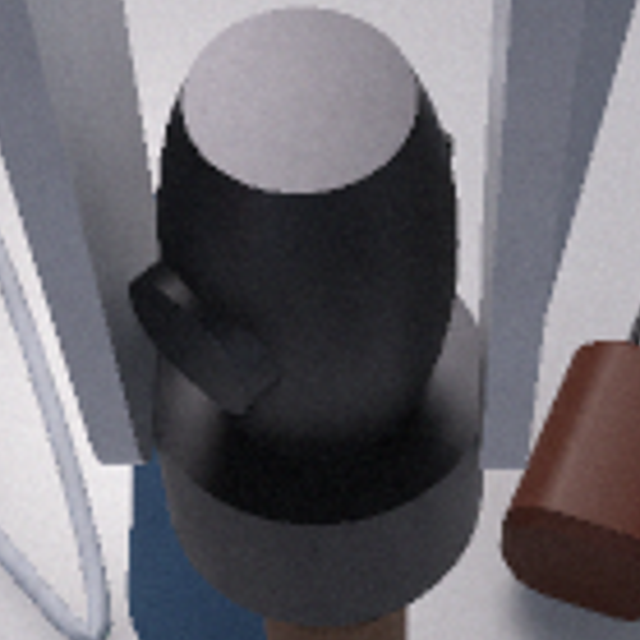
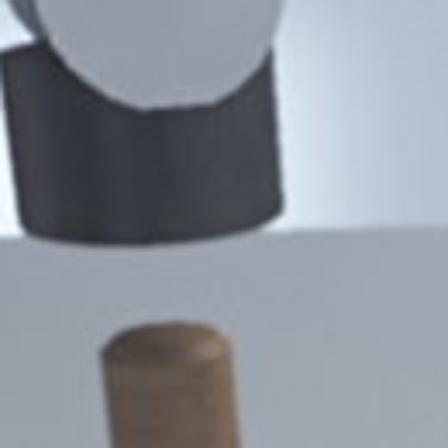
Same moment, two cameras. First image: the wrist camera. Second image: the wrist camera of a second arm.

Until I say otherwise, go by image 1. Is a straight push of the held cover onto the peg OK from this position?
Yes. It's lined up and straight, so guide it straight on.
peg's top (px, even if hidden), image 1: (331, 560)
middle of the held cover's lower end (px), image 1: (325, 488)
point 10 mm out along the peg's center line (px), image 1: (326, 491)
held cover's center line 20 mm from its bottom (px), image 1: (314, 320)
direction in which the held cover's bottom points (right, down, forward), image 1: [0.00, 0.39, 0.92]
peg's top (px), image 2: (164, 335)
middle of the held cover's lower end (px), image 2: (153, 217)
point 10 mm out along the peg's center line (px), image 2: (152, 220)
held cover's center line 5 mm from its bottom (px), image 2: (147, 158)
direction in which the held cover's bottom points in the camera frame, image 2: [0.02, 0.91, 0.41]
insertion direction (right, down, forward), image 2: [0.02, 0.92, 0.40]
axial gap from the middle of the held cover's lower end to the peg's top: 10.2 mm
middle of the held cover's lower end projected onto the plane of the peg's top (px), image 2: (165, 334)
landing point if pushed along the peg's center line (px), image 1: (330, 559)
